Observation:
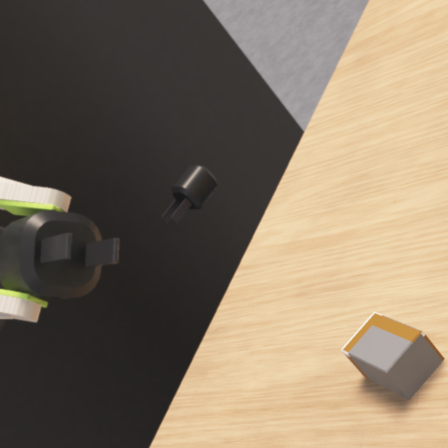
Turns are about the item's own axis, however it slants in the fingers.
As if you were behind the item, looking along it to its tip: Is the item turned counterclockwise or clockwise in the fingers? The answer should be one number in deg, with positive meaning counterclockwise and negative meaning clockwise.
-13
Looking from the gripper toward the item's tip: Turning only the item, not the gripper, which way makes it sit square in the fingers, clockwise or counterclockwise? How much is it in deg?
13° counterclockwise
